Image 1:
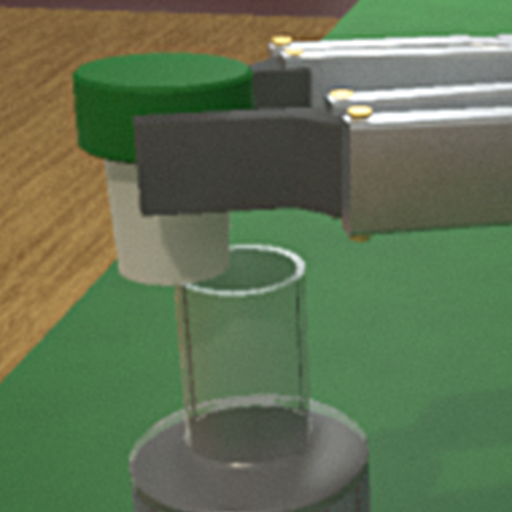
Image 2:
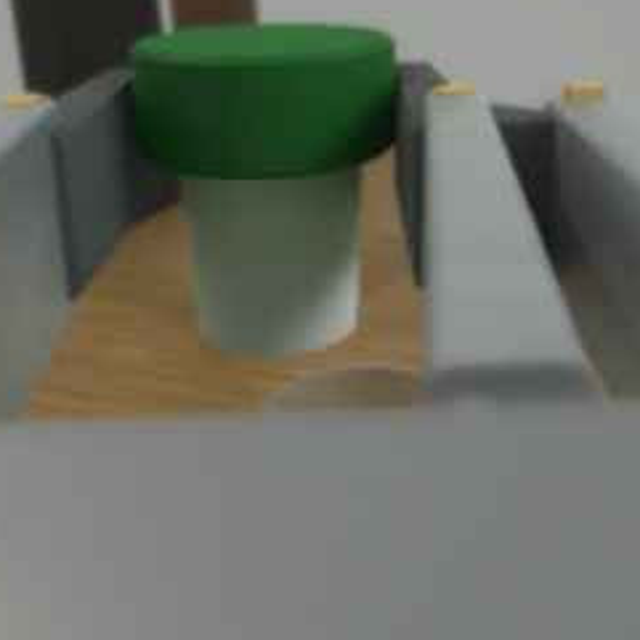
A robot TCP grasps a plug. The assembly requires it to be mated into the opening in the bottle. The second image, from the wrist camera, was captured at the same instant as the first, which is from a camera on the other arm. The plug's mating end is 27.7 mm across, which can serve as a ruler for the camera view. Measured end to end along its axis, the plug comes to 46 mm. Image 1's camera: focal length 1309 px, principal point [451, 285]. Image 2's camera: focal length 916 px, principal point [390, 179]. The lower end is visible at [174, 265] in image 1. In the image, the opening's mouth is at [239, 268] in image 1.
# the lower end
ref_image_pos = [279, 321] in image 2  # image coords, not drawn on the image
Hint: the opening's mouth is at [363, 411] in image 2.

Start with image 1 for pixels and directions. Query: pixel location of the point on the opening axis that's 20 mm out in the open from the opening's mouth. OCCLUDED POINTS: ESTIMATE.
[235, 191]
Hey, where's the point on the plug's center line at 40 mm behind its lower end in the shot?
[164, 95]
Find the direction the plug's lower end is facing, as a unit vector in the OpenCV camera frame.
[-0.02, 0.93, 0.36]
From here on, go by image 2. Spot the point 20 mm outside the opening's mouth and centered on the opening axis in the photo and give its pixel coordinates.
[355, 283]
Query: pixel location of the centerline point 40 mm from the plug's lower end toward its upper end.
[266, 77]
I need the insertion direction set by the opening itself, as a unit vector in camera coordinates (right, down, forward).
[0.05, 0.97, 0.25]
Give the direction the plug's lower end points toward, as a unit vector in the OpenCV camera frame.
[0.01, 0.96, 0.28]
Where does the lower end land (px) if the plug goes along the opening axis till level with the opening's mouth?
[283, 365]
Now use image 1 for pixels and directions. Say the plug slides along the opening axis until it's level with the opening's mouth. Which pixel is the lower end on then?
[176, 297]
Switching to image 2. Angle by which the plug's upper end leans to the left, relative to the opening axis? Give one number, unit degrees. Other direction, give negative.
-1.7
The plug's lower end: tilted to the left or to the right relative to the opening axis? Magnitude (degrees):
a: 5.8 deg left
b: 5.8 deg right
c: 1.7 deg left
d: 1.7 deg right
c
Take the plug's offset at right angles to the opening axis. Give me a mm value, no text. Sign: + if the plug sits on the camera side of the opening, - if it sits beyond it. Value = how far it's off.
-17.7
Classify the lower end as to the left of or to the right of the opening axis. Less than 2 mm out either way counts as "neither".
left
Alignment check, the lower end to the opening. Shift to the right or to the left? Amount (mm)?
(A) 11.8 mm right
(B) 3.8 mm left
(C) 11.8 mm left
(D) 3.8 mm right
A
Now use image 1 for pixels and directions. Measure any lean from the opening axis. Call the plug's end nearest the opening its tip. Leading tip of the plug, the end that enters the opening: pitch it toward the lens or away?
Away
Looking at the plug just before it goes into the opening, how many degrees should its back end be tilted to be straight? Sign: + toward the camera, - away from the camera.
+2.0°
